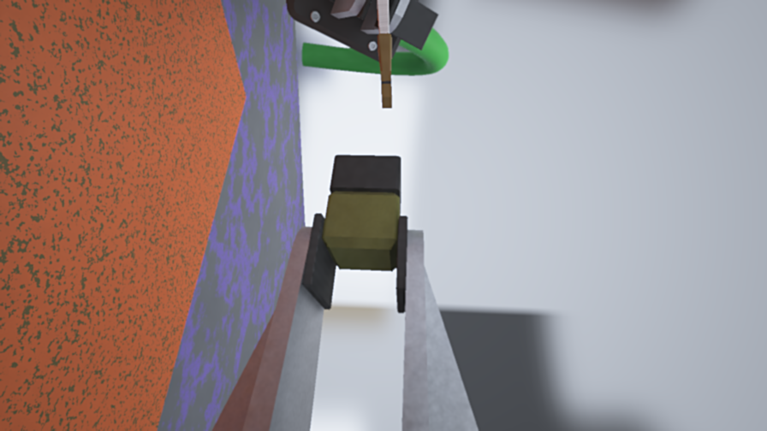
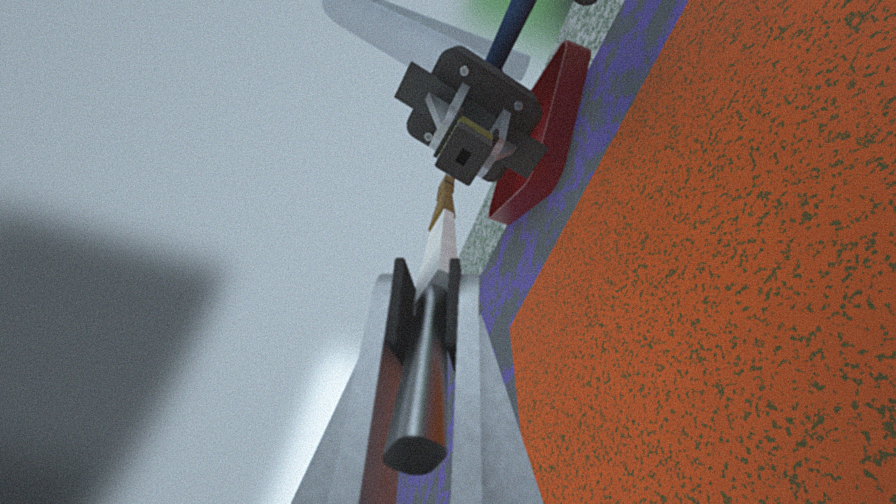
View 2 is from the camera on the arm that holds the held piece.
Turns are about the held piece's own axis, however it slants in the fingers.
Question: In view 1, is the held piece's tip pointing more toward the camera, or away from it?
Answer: Toward
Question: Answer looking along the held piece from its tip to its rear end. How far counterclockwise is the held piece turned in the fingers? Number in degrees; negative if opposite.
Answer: 31
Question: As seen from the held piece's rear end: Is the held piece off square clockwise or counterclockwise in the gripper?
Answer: Clockwise
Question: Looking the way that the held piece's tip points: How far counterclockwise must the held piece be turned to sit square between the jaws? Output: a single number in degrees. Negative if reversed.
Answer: 31
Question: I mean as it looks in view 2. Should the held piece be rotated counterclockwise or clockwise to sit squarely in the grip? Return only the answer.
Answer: Counterclockwise
